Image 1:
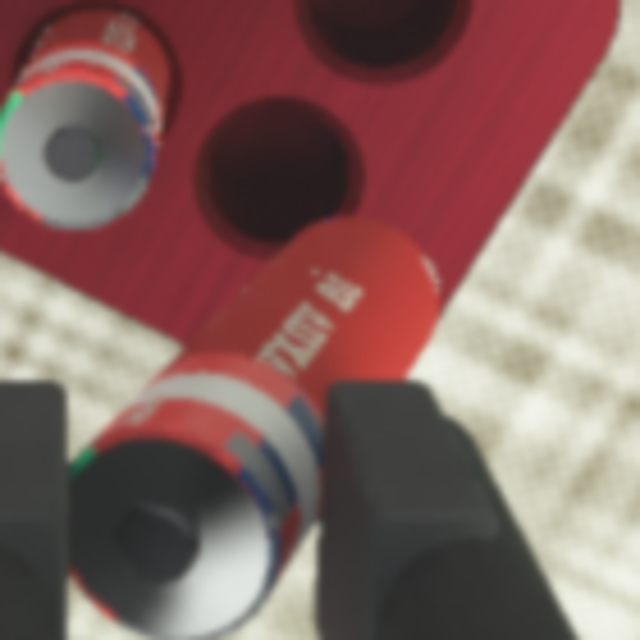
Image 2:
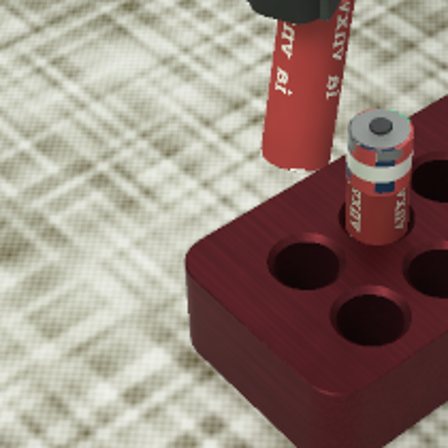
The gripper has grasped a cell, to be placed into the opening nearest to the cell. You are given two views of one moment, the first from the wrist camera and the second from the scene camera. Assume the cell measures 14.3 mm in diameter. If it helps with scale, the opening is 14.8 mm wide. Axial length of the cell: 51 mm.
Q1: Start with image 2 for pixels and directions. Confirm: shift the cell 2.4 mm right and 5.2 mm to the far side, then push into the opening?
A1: Not yet. Swing the cell's back end 7° left and 15° to the near side, pivoting on its tip. Then make that move, and push it straight in.
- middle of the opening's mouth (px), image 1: (278, 180)
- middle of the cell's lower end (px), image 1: (354, 298)
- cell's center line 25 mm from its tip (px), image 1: (274, 398)
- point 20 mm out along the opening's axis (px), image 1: (282, 237)
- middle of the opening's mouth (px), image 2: (306, 261)
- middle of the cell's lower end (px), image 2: (295, 156)
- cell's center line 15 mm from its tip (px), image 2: (304, 89)
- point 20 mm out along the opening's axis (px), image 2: (306, 196)
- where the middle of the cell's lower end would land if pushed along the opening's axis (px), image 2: (296, 278)
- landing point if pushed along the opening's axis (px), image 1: (334, 182)
